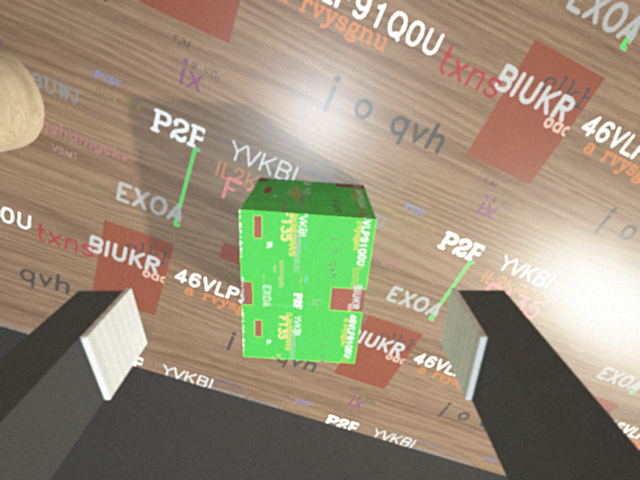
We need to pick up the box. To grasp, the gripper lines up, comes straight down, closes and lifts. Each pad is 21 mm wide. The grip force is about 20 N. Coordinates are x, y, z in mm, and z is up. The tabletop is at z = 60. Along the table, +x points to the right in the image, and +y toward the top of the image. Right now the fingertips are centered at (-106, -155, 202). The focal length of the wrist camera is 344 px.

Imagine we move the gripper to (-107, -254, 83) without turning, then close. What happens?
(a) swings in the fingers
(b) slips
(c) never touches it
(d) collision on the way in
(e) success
e

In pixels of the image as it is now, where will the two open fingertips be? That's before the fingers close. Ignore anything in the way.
(245, 323) and (372, 323)

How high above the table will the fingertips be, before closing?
23 mm

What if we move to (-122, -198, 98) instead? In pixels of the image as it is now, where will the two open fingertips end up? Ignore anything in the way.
(209, 266) and (357, 266)
